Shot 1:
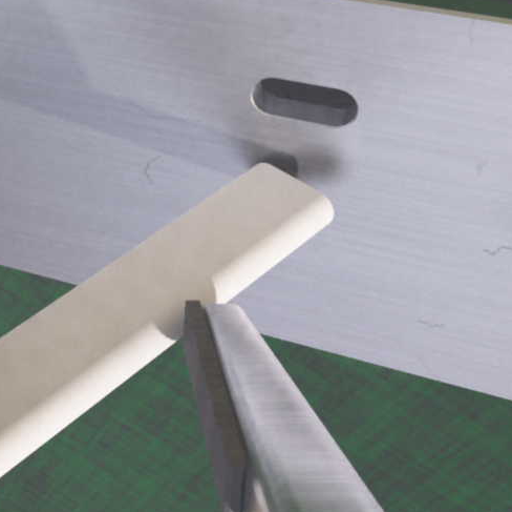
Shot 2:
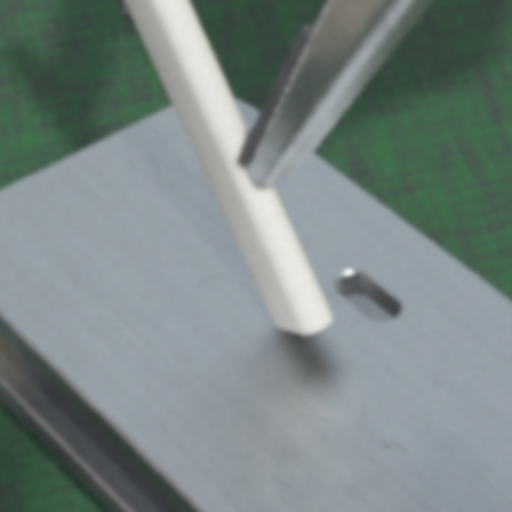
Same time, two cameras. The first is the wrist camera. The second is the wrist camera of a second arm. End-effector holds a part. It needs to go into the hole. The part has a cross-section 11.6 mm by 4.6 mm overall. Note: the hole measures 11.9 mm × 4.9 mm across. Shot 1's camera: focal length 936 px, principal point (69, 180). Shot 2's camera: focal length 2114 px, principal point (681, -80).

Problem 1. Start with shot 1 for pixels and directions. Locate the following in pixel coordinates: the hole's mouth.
(303, 103)
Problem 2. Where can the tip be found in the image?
(292, 193)
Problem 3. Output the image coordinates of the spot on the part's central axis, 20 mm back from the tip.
(176, 276)
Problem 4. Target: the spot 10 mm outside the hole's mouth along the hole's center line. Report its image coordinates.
(285, 149)
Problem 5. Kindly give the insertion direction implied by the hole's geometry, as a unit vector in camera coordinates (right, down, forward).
[0.37, -0.55, 0.75]
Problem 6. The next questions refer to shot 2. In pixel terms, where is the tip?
(303, 321)
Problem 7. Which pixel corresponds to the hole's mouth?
(367, 295)
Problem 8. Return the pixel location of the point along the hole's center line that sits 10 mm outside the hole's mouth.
(361, 239)
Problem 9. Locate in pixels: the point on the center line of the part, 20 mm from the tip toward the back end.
(243, 189)
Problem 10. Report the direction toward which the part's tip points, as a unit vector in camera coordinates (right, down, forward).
[0.35, 0.91, 0.24]
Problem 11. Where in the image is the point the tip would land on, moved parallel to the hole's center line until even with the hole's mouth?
(305, 336)
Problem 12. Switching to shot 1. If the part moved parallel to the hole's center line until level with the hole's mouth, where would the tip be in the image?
(296, 180)
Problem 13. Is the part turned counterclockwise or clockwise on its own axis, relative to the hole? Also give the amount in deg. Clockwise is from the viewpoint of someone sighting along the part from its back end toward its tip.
0°
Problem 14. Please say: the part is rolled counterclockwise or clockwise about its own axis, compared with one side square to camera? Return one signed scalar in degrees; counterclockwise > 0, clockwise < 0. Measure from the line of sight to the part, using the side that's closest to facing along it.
34
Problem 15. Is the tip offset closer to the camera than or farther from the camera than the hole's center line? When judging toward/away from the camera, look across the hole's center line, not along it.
farther
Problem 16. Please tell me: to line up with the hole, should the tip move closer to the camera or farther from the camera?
closer
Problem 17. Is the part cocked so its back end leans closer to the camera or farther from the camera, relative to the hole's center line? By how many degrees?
8° farther
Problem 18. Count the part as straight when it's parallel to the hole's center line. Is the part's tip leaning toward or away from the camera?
It's leaning toward the camera.
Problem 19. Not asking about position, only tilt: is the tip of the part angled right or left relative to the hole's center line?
right
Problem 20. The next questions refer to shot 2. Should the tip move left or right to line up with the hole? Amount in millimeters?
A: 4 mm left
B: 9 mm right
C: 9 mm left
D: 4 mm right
B
